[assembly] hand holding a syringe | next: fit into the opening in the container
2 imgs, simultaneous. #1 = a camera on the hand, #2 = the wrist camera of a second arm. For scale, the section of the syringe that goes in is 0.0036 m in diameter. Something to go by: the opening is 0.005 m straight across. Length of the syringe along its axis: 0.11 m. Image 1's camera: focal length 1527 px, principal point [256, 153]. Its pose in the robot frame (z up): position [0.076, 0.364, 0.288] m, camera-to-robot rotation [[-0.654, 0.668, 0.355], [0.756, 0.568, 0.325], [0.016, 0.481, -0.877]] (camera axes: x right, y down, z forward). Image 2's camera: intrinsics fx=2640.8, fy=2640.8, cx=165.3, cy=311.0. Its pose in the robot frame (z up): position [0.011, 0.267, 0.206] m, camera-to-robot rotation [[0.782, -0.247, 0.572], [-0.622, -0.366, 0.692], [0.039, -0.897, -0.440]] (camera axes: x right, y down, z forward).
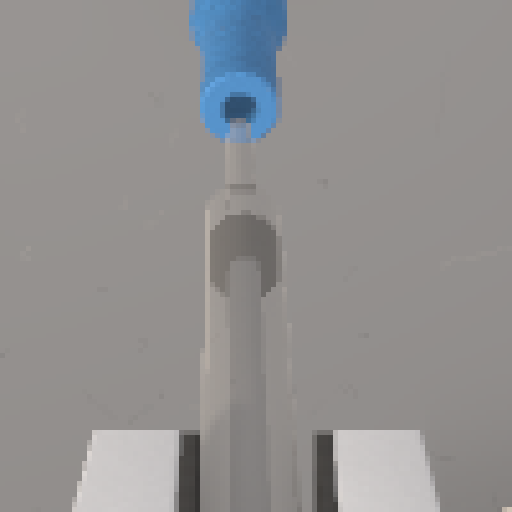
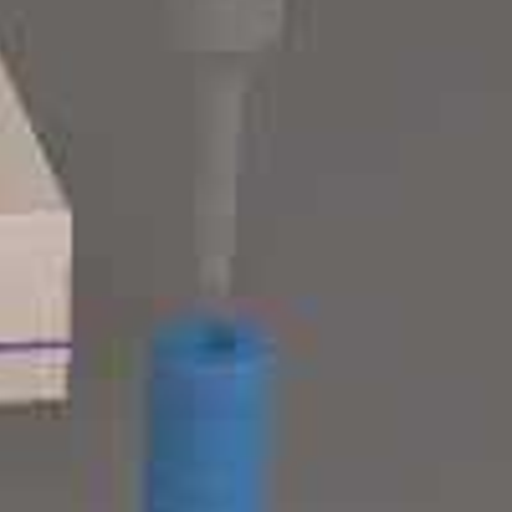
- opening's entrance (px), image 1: [240, 109]
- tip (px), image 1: [240, 126]
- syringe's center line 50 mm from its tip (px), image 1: [246, 349]
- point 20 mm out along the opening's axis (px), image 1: [241, 182]
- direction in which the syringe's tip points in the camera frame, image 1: [-0.02, -0.48, 0.88]
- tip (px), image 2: [213, 279]
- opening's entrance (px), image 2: [210, 340]
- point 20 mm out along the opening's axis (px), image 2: [221, 132]
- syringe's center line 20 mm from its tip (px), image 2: [222, 66]
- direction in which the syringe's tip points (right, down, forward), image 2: [-0.03, 0.90, 0.44]
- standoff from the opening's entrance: 6 mm
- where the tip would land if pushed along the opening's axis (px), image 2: [209, 343]
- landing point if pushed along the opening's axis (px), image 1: [239, 105]
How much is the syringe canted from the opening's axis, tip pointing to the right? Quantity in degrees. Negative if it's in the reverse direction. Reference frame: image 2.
+0.4
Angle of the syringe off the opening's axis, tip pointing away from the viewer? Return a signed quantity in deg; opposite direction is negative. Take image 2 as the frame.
-0.1
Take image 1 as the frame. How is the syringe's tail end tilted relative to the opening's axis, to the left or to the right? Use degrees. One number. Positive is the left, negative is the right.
-0.4
